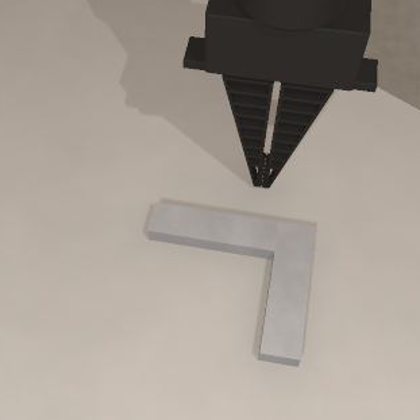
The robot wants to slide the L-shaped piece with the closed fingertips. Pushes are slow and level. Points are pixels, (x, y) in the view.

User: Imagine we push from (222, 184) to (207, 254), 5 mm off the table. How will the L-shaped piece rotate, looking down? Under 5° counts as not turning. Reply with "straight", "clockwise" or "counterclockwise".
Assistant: counterclockwise
